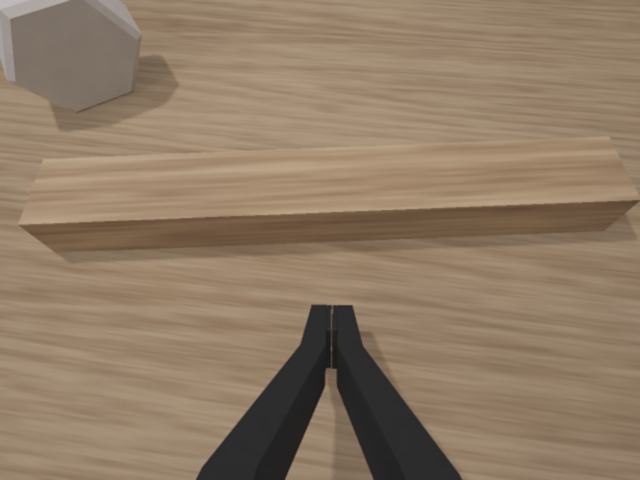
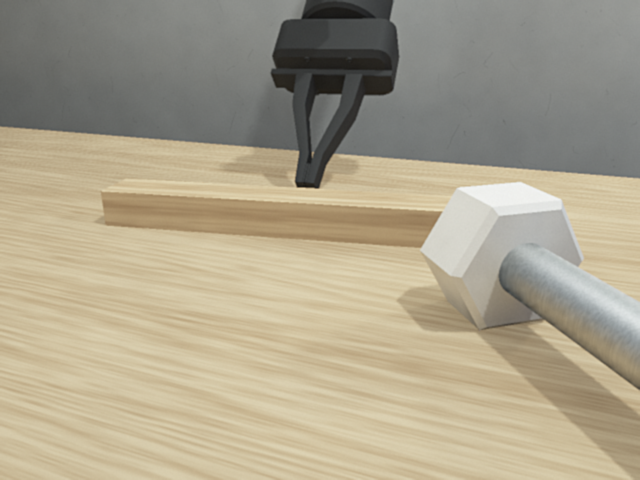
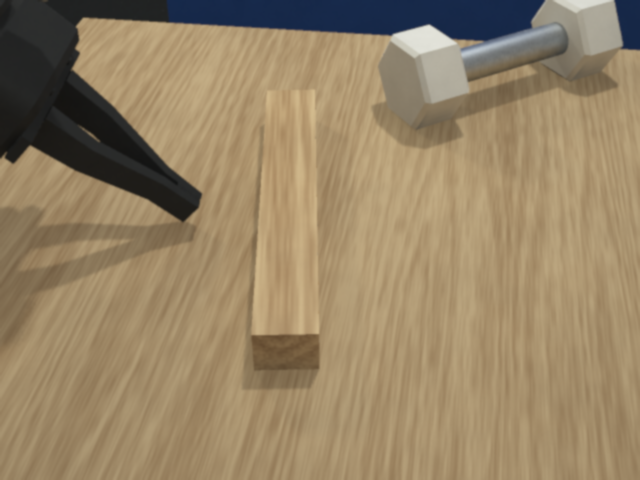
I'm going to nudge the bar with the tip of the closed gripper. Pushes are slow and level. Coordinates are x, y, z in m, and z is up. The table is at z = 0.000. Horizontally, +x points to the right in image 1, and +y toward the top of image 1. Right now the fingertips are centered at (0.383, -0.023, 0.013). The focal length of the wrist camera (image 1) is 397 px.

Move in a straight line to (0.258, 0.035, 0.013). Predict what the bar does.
It slides, and turns clockwise by about 10° (seen from above).

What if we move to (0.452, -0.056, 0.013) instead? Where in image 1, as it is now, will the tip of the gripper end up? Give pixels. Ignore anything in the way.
(549, 424)

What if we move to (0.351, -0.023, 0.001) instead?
(248, 333)
